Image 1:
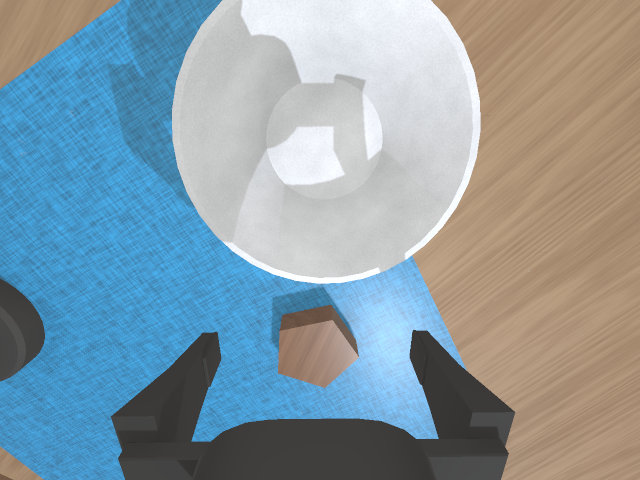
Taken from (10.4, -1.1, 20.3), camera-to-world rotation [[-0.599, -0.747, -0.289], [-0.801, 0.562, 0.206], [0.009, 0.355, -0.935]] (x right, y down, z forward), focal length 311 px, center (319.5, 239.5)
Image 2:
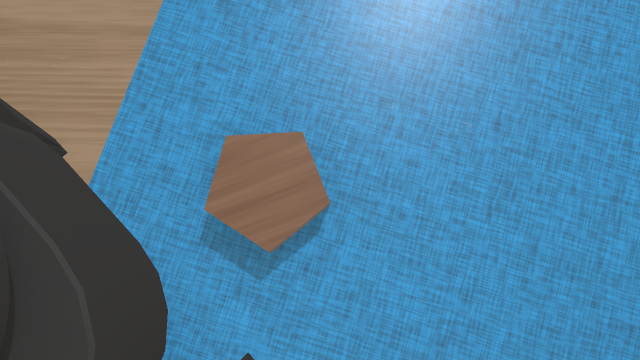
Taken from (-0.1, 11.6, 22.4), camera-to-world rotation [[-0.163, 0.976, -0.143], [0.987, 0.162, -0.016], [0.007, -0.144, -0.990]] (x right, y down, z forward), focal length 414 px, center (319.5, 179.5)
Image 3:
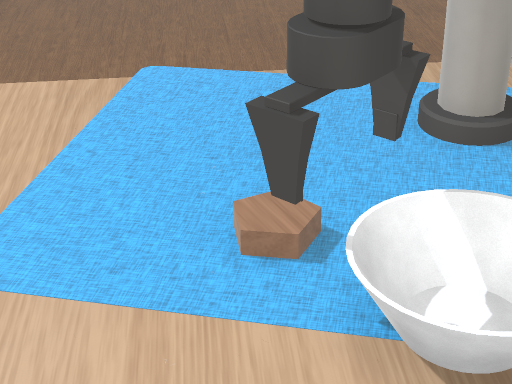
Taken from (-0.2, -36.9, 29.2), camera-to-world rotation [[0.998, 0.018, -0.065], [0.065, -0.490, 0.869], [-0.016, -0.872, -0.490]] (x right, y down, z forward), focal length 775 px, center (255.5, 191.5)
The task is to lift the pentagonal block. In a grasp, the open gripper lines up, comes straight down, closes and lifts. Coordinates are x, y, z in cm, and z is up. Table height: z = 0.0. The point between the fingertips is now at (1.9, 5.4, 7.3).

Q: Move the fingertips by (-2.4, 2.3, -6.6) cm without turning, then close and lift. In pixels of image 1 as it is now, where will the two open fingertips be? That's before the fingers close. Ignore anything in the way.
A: (245, 321) and (376, 320)

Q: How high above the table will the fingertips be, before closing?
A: 0.7 cm

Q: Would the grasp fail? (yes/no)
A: no

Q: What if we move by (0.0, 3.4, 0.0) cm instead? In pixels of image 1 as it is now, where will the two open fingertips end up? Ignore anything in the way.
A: (172, 376) and (355, 374)

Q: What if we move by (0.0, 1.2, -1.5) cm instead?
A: (211, 338) and (385, 336)
